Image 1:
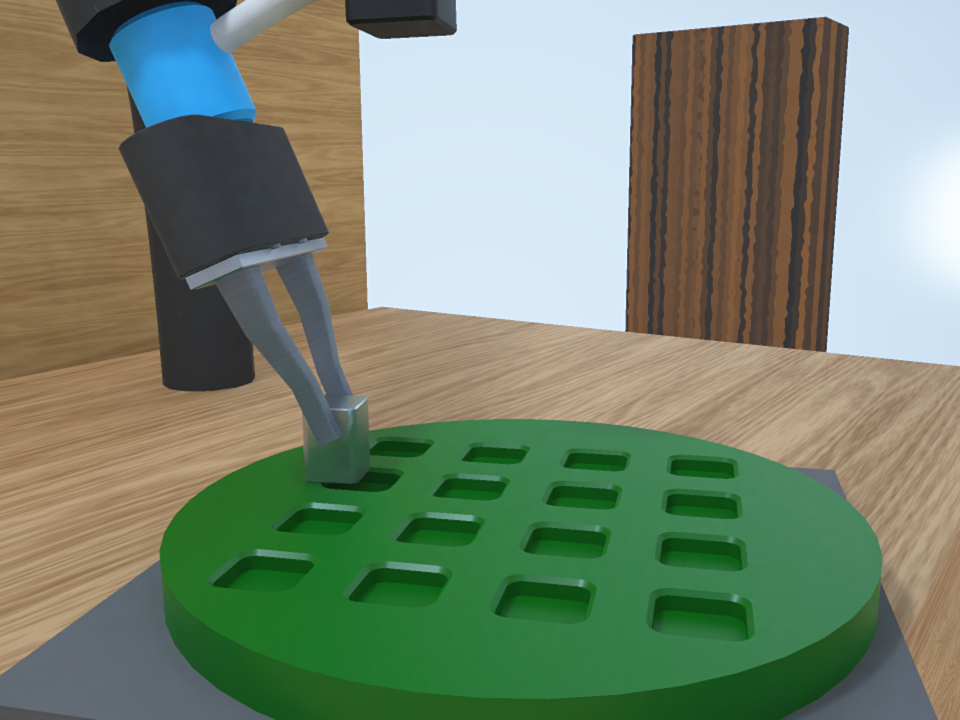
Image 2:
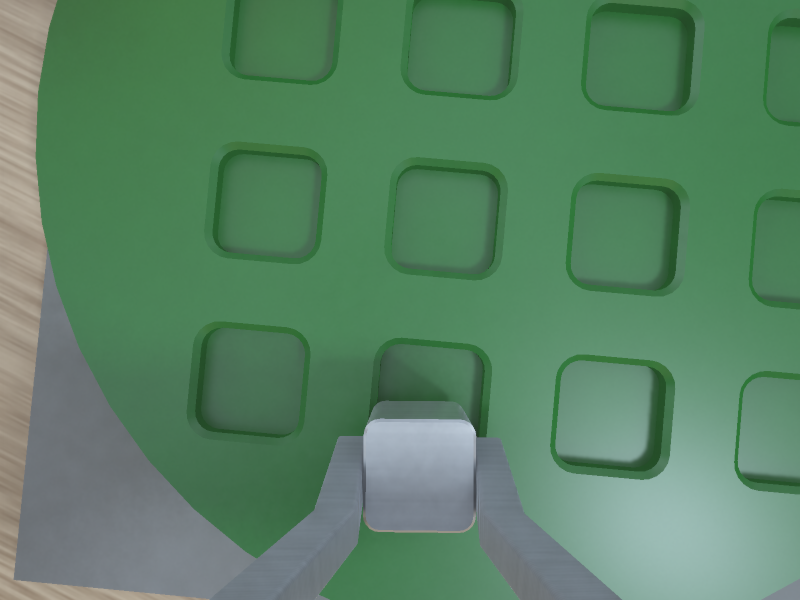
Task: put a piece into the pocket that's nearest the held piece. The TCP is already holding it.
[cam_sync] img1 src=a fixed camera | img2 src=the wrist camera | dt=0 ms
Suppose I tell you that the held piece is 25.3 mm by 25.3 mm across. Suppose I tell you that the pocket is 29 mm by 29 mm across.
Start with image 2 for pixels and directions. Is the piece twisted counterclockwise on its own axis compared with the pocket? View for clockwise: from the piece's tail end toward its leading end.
yes
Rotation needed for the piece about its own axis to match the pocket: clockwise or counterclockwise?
clockwise
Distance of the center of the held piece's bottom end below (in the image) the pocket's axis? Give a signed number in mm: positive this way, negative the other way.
13
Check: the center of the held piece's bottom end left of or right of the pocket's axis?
left
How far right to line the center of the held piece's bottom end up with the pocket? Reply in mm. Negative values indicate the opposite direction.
3
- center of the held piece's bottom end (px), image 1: (338,474)
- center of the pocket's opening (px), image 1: (363,478)
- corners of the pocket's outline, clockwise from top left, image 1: (321,486), (345,466), (403,470), (383,491)
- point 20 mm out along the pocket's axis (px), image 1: (361,436)
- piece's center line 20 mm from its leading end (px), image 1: (336,433)
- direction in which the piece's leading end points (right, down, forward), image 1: [0.01, 0.98, 0.21]
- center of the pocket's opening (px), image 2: (429,400)
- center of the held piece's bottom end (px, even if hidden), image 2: (417,447)
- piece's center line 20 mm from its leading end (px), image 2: (418,462)
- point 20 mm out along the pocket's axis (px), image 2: (432,409)
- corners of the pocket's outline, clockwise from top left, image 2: (381,342), (487,352), (478,457), (372,448)
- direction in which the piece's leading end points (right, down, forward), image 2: [0.01, 0.02, 1.00]
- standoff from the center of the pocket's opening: 0 mm
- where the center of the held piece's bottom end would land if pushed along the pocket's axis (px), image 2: (417,447)
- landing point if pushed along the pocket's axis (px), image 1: (338,475)
